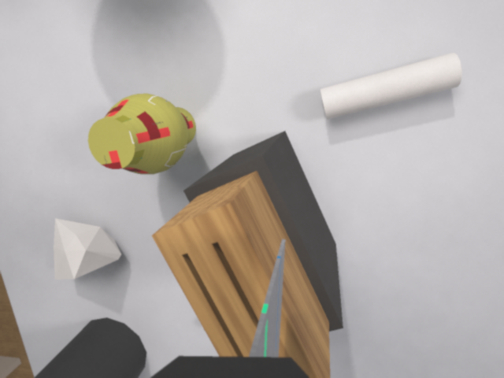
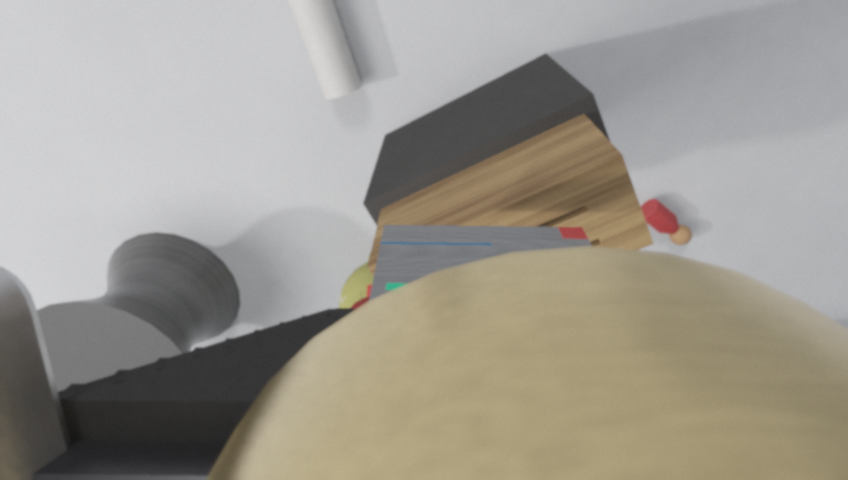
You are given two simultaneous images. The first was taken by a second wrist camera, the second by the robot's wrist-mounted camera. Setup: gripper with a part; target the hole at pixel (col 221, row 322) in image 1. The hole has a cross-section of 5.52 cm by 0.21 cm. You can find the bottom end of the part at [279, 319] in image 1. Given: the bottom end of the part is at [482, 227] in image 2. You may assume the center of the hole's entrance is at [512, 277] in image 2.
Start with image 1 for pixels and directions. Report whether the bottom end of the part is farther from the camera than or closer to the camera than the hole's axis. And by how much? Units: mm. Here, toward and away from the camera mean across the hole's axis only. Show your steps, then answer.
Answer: Image 1: tip at [279, 319], hole at [221, 322]
Image 2: tip at [482, 227], hole at [512, 277]
Let g be the gap along the axis, d the offset away from image 1's camera, and s the offset to the right in image 1
s ≈ 17.3 mm
In image 1 it looks -7.7 mm out along the axis: 0.68 g + 0.73 d - 0.08 s = -7.7
In image 2 it looks -4.8 mm across the axis (right is positive): 0.88 d + 0.48 s = -4.8
Solving: g = 6.7 mm, d = -14.9 mm
=> closer, 14.9 mm
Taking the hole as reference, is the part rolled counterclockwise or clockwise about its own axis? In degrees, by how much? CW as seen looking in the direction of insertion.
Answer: clockwise, 27 degrees
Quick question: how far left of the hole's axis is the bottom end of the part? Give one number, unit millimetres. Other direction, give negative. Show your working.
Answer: Tip at [279, 319], hole at [221, 322]
Gap along the axis ≈ 6.8 mm
Pushed straight in, it lands at [281, 305]
Its miss has a component of 52.1 px right
Scale that way ≈ 3.01 px/mm
Offset = 52.1 / 3.01 = 17.3 mm
=> -17.3
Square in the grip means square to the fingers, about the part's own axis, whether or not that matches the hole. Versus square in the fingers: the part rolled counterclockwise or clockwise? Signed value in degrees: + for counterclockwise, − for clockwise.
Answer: -1
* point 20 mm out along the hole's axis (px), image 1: [201, 370]
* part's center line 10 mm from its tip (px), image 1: [274, 343]
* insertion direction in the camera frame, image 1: [0.20, -0.28, 0.94]
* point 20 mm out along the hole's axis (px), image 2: [521, 317]
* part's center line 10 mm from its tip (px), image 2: [485, 244]
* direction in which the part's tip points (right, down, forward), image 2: [0.02, -0.48, 0.88]
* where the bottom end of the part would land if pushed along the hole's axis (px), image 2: [480, 216]
